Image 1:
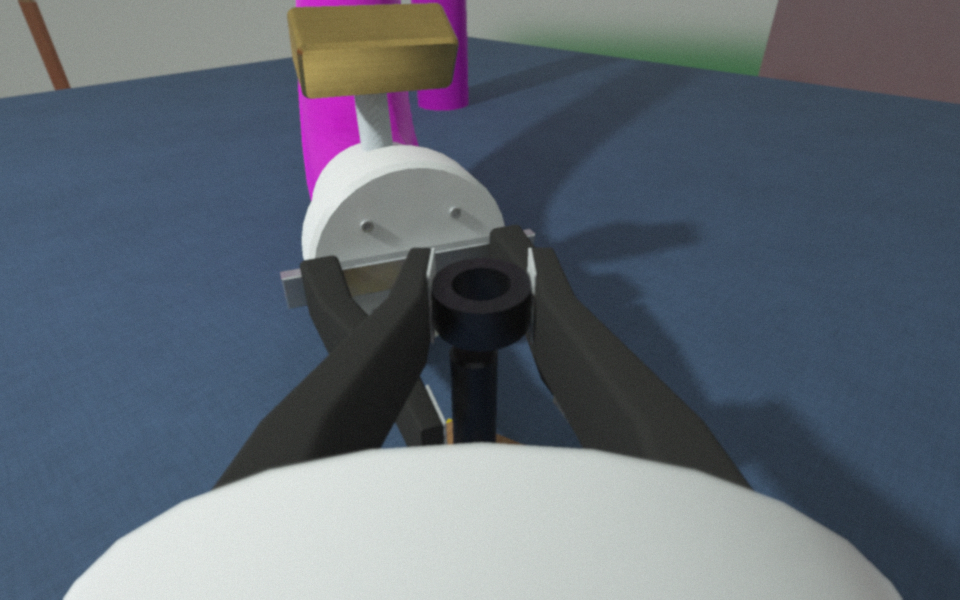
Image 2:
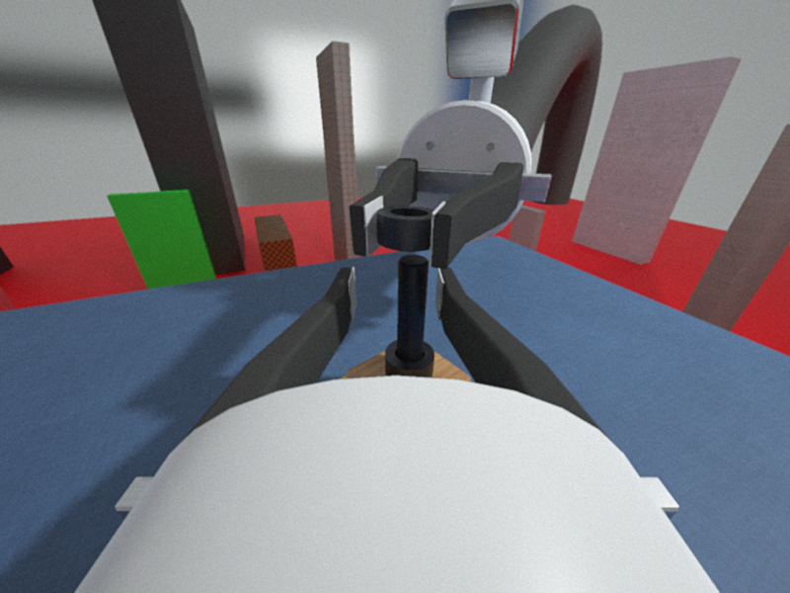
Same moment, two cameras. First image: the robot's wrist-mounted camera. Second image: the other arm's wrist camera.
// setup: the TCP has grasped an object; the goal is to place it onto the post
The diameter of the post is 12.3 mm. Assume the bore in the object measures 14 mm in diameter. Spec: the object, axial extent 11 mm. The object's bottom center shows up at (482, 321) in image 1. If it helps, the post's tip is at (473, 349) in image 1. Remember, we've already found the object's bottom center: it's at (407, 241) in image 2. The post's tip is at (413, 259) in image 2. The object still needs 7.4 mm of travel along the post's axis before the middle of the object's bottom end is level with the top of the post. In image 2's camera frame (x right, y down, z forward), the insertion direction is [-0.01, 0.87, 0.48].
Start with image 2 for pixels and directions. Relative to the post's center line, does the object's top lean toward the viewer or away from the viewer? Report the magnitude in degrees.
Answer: away, 1°
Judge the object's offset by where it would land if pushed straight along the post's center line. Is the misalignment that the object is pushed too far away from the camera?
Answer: No
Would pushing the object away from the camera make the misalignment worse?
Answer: No
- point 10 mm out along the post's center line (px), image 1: (473, 317)
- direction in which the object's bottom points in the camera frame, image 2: [-0.04, 0.88, 0.46]
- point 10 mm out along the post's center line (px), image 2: (414, 234)
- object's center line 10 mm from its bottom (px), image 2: (408, 215)
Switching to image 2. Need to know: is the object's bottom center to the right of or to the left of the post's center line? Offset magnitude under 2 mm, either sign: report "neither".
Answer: left
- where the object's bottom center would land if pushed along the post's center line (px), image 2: (406, 260)
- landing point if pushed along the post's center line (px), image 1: (482, 345)
